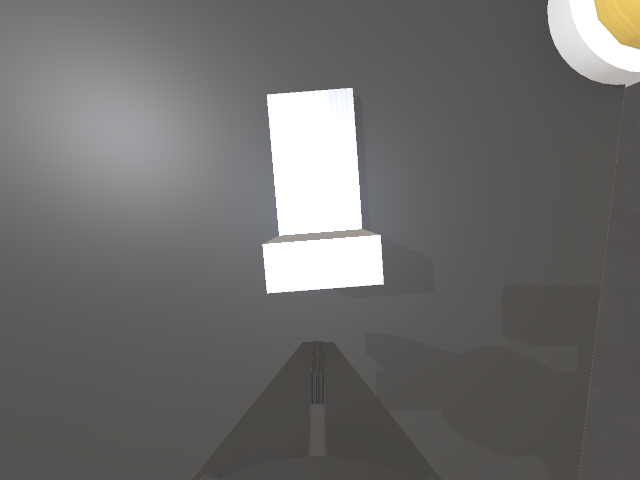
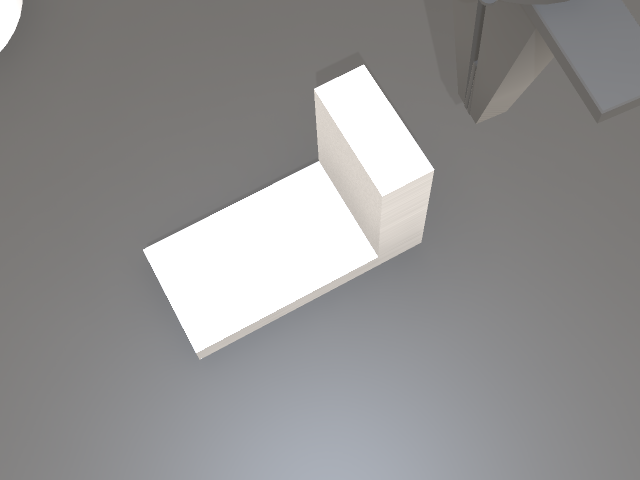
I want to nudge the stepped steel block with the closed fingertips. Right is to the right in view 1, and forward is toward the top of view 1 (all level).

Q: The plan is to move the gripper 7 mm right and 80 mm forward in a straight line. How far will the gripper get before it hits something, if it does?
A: About 27 mm
